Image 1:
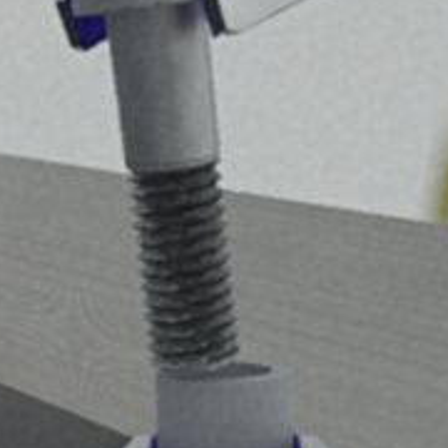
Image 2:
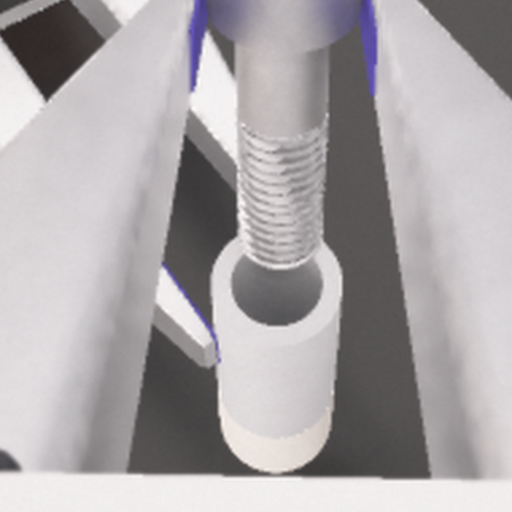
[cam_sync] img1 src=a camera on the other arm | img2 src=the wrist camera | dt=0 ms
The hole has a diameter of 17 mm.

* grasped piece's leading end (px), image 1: (195, 359)
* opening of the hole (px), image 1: (224, 370)
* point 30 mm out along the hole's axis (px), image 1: (223, 195)
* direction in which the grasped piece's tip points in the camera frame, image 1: [0.11, 0.94, 0.32]
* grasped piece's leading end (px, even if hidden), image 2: (280, 237)
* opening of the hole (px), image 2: (276, 282)
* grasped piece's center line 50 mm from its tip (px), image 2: (283, 32)
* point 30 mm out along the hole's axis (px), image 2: (277, 192)
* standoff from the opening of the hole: 2.9 mm
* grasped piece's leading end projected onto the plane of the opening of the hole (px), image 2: (280, 245)
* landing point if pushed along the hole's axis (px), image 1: (196, 376)

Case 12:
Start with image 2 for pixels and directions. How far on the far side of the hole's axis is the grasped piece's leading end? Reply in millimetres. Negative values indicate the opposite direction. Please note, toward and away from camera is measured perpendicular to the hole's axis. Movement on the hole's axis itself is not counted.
7.7

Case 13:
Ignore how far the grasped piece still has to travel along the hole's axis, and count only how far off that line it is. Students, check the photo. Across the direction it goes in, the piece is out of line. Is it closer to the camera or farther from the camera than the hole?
Farther

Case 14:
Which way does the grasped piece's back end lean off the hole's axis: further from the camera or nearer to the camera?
further

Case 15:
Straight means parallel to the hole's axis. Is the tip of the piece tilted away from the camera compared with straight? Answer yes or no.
no

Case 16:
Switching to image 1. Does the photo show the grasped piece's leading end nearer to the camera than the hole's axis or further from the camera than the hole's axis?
nearer

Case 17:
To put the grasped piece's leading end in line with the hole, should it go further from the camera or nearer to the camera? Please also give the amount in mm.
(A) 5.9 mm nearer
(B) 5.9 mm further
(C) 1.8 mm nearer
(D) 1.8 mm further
B
